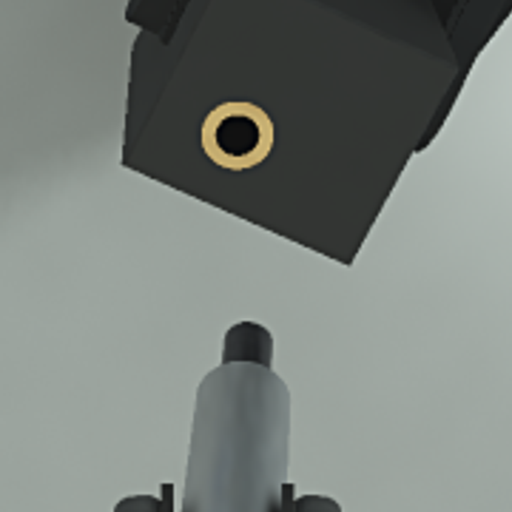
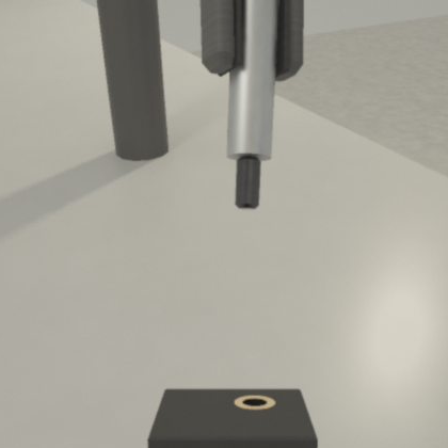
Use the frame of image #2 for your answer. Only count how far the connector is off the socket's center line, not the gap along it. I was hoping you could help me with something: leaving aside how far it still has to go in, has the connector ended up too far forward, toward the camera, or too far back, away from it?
back
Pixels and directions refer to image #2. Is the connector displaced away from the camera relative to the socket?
Yes
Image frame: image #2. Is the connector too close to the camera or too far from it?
Too far
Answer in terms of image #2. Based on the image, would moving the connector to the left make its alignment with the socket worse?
Yes
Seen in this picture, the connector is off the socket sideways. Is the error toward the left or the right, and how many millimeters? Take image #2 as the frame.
Toward the left, 2.3 mm
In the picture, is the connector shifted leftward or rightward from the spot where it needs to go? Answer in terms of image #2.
It's shifted leftward.
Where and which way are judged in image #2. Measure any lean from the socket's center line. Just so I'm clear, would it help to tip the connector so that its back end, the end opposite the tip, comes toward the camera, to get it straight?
Yes
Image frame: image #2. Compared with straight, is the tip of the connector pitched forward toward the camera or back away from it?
The tip is pitched forward toward the camera.
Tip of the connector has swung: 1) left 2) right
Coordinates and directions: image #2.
1
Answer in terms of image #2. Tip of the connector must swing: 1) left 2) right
2
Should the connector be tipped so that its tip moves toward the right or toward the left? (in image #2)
Its tip should move toward the right.
